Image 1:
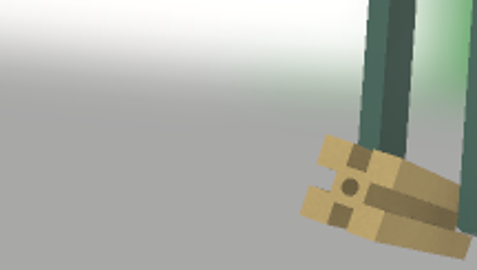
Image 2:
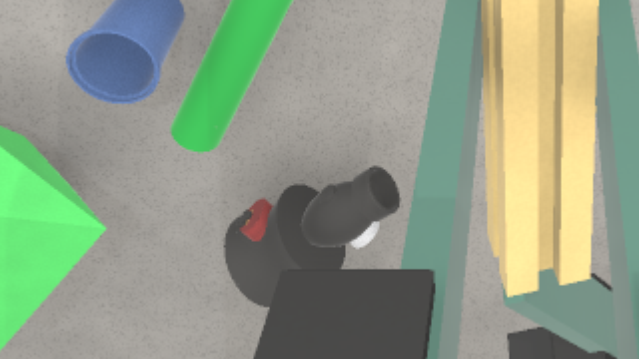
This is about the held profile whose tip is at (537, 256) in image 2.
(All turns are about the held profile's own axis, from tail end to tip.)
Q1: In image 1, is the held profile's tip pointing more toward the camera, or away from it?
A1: toward

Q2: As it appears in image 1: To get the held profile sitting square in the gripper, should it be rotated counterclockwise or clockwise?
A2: counterclockwise

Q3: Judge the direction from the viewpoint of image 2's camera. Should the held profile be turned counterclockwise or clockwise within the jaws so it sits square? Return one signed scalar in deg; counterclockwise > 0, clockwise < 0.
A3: -16

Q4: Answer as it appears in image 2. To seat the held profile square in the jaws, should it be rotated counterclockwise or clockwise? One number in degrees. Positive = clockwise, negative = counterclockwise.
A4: 16
